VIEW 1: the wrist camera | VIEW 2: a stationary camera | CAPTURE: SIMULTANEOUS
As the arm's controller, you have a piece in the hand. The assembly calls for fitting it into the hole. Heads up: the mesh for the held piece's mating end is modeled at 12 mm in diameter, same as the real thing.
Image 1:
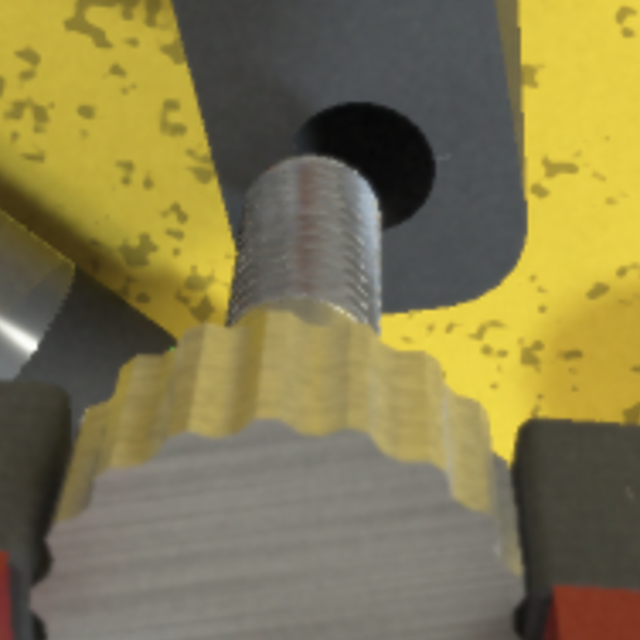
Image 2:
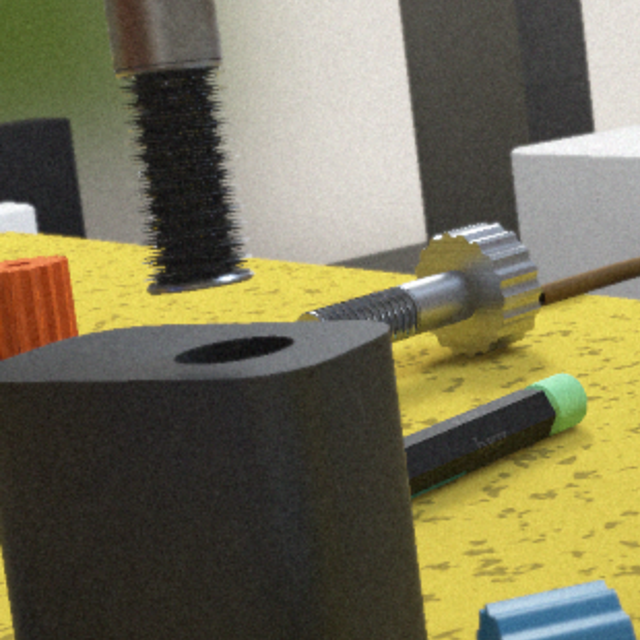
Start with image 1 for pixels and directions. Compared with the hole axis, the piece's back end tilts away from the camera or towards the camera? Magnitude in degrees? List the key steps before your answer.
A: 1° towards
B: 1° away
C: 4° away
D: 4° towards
Tip at (311, 215)
50 mm back along its center line: (283, 584)
If it were straight, that would be at (242, 627)
The difference has a component of 46.0 px towards the camera
At about 12.13 px/mm, that's 46.0 / 12.13 = 3.8 mm
Its back end leans asin(3.8 / 50) = 4° that way, so its tip points away from the camera
Answer: D
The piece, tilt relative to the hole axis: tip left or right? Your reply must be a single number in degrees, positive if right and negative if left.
-2
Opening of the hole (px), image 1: (361, 168)
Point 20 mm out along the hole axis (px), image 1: (346, 290)
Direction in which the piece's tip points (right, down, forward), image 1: [-0.04, -0.49, 0.87]
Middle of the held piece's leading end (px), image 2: (201, 286)
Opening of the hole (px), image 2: (234, 349)
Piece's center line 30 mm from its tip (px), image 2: (162, 20)
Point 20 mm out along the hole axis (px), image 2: (212, 177)
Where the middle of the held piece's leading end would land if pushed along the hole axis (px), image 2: (210, 358)
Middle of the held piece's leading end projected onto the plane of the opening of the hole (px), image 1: (318, 168)
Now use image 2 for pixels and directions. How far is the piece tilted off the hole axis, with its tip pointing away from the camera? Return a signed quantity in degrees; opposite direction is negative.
-5
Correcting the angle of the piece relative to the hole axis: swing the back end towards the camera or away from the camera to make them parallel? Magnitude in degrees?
Towards, 5°
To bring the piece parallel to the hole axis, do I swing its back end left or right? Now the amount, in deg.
Right, 1°
